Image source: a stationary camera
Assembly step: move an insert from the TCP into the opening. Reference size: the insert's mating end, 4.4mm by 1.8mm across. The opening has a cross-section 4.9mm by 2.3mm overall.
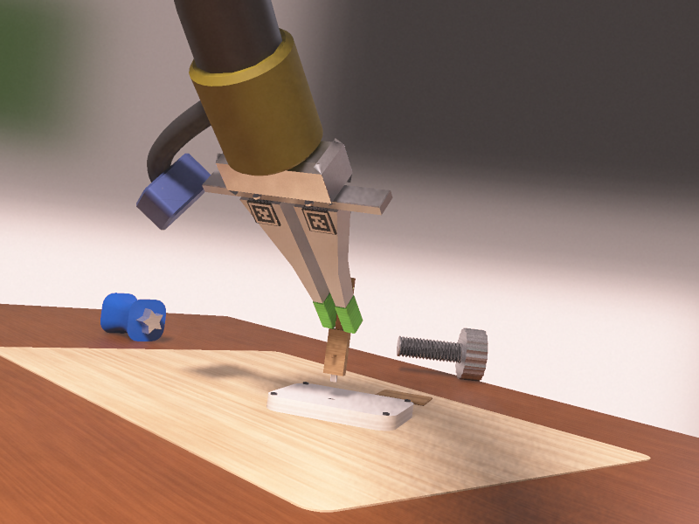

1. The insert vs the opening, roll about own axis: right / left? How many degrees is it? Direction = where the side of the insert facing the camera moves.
Hard to tell from this view: somewhere between 14 deg left and 53 deg right. I'd look again from closer, or from another side.
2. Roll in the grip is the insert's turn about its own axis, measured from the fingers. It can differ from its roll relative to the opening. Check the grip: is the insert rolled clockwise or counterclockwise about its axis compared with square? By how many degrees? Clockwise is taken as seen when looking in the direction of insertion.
Hard to tell from this view: probably between 15 deg clockwise and 52 deg counterclockwise. I'd look again from closer, or from another side.
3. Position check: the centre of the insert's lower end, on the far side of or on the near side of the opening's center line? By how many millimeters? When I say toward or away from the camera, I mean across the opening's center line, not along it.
Hard to tell from this view: probably between 7.0 mm to the near side and 9.0 mm to the far side. I'd look again from closer, or from another side.
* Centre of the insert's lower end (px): (333, 381)
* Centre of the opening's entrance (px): (331, 398)
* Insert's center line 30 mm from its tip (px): (339, 334)
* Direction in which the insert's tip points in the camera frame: [-0.13, 0.99, 0.00]
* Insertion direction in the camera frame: [-0.12, 0.99, 0.00]
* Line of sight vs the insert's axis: 81 deg
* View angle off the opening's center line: 80 deg
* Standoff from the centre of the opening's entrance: 11.1 mm
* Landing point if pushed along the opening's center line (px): (331, 398)
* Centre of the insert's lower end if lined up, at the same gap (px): (333, 381)
